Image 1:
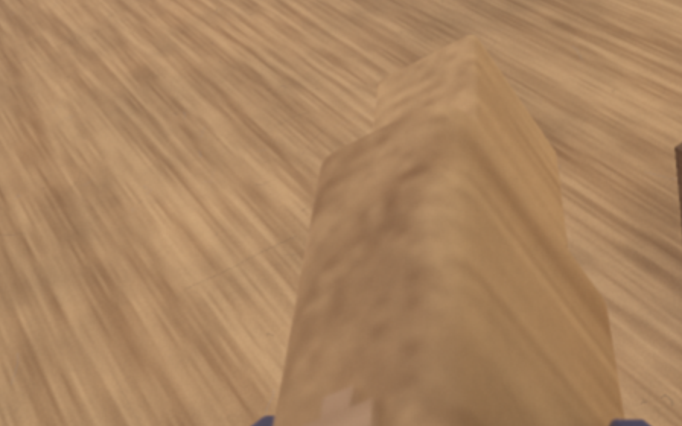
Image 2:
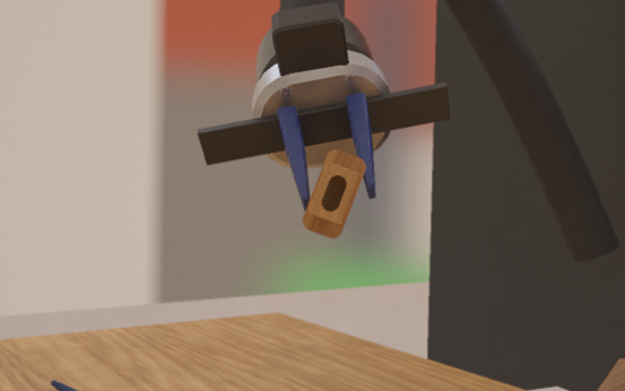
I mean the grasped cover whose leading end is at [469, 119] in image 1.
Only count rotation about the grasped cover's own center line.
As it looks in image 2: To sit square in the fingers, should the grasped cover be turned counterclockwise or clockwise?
counterclockwise
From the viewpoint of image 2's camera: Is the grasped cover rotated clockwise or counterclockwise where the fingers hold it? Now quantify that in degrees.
clockwise, 32°
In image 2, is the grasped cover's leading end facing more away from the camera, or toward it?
toward
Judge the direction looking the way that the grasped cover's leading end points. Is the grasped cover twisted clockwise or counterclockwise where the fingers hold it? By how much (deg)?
counterclockwise, 32°
